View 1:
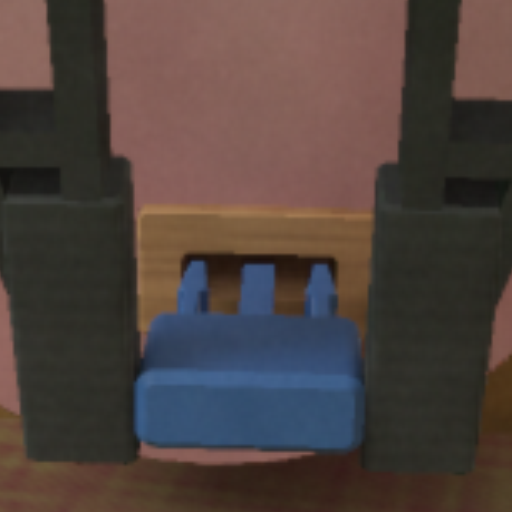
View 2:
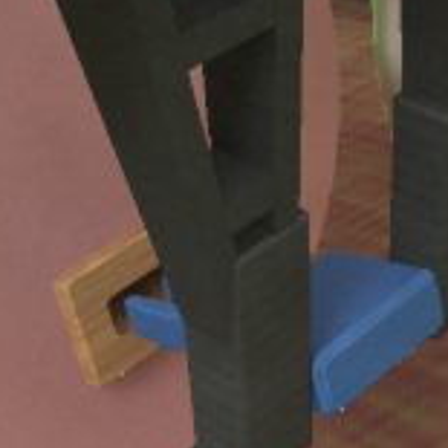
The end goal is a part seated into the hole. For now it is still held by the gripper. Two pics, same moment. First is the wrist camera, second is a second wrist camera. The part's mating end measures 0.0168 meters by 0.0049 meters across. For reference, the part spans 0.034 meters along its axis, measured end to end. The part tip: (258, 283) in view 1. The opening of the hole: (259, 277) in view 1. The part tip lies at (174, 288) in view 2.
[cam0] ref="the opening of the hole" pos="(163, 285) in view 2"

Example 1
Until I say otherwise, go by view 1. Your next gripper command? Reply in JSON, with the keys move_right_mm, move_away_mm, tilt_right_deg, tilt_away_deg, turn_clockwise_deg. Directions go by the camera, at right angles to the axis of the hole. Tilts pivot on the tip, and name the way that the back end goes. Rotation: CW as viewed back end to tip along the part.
{"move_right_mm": 0.0, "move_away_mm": 0.0, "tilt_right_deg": 0, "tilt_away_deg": 0, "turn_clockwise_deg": 0}
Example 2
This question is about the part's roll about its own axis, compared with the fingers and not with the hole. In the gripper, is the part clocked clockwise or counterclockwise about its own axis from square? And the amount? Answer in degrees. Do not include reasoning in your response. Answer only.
0°
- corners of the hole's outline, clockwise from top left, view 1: (181, 252), (338, 256), (336, 301), (181, 297)
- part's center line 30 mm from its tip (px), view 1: (250, 398)
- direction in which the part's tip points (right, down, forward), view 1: [0.08, -0.42, 0.91]
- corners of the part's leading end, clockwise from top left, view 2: (123, 301), (212, 242), (221, 276), (134, 335)
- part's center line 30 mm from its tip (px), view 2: (359, 336)
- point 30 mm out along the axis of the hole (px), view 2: (345, 332)
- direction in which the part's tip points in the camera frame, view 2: [-0.72, -0.19, 0.67]
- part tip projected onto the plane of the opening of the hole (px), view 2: (163, 285)
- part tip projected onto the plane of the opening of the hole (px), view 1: (259, 277)
